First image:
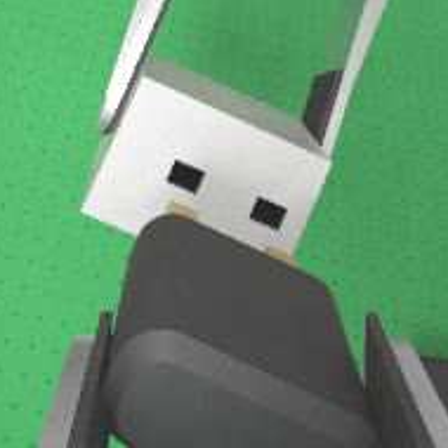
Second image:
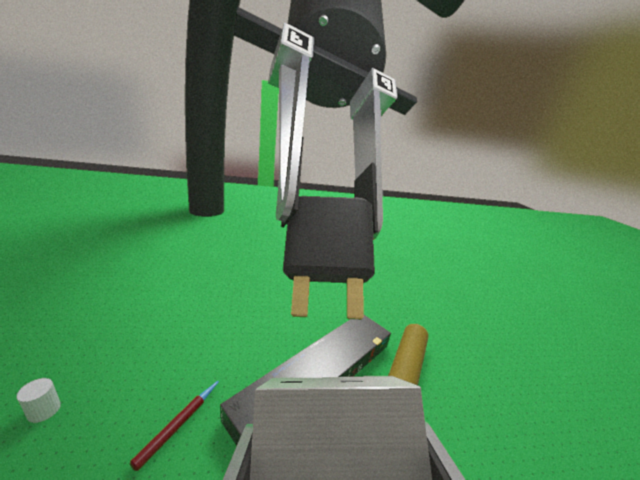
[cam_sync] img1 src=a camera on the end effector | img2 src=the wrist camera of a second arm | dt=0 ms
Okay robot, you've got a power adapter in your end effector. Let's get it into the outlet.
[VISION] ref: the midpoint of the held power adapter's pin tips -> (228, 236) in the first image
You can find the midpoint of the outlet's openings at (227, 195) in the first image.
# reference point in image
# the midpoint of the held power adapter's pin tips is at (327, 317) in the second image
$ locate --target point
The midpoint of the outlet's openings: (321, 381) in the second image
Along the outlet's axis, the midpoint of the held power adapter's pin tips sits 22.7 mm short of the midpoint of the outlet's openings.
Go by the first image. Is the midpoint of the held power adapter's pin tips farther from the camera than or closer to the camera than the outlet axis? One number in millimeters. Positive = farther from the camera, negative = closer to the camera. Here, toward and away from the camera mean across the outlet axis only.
-1.3

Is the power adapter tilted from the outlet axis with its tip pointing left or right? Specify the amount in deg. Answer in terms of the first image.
5° right

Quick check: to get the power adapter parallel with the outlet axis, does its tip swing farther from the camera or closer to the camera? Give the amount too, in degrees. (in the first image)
1° farther

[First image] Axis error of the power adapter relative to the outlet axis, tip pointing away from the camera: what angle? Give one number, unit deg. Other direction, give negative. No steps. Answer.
-1

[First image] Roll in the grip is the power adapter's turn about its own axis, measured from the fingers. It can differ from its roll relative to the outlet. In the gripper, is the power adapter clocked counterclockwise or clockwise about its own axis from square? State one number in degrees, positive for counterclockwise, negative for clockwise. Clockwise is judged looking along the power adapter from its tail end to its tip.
-24

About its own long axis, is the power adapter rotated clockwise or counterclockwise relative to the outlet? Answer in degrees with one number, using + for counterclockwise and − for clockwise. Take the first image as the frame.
0

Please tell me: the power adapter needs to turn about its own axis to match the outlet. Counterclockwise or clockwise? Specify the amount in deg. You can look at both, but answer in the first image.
0°
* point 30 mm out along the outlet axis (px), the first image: (244, 256)
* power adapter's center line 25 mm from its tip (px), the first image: (233, 311)
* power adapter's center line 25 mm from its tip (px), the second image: (328, 258)
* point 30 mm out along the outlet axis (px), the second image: (320, 299)
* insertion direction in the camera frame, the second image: [0.01, 0.94, -0.35]
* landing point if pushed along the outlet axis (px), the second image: (328, 381)
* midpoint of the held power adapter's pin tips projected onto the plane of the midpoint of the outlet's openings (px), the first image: (217, 192)
